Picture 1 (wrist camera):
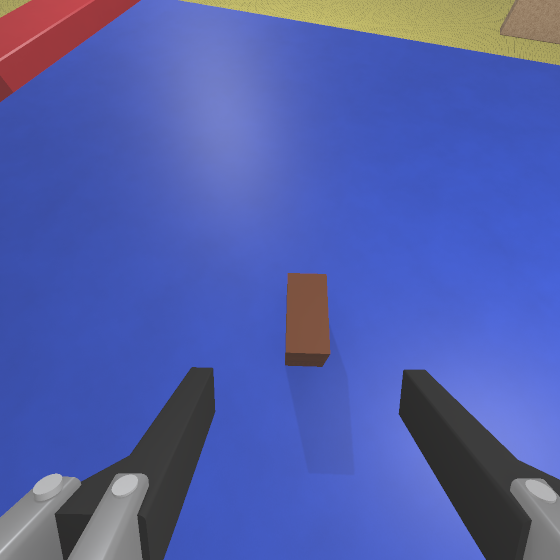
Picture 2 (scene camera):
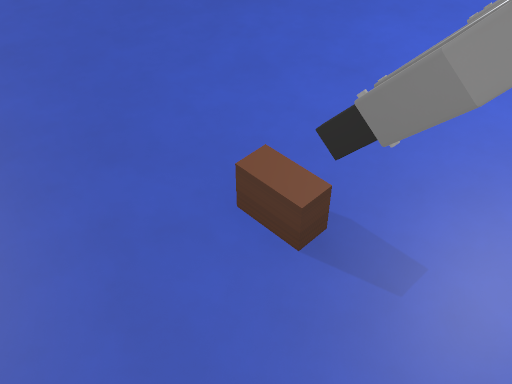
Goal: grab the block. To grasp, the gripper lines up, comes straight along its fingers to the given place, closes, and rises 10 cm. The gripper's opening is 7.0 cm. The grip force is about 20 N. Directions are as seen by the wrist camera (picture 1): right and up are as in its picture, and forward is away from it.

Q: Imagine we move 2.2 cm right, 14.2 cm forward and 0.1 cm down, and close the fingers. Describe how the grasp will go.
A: It's held firmly, and lifts cleanly.

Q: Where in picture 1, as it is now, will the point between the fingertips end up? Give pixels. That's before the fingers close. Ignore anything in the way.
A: [317, 330]

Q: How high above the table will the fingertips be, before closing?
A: 2.1 cm
